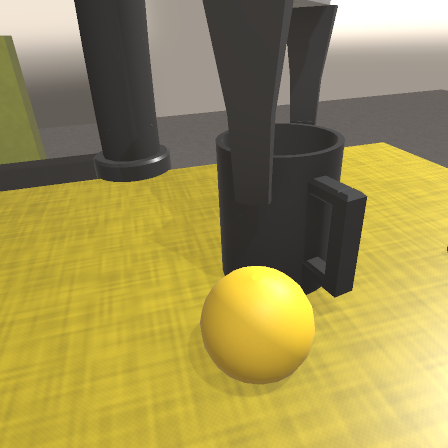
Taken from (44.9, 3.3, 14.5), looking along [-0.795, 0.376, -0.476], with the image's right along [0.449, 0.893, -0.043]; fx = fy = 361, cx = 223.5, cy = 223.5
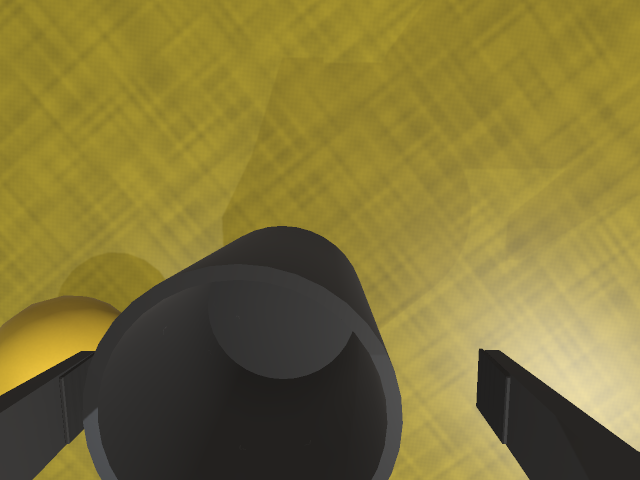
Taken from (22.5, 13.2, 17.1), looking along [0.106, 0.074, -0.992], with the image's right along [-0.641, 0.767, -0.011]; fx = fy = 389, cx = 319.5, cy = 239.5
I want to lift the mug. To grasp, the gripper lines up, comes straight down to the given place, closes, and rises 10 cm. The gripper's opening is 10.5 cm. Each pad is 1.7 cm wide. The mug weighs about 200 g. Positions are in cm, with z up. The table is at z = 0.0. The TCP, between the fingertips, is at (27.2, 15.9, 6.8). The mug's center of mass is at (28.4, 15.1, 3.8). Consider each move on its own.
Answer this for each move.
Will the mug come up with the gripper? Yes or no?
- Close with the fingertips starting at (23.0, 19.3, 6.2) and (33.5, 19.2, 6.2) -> No
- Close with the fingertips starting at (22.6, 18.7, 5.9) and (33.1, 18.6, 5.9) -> No
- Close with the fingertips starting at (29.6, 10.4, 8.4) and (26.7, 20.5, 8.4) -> Yes
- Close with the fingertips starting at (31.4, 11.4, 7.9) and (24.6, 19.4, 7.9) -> Yes
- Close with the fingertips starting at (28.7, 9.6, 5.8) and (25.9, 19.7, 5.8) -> Yes
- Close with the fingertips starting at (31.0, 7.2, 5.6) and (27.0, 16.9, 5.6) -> Yes
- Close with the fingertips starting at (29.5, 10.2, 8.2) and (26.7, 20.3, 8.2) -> Yes
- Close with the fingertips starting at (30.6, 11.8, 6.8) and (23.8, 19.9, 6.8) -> Yes
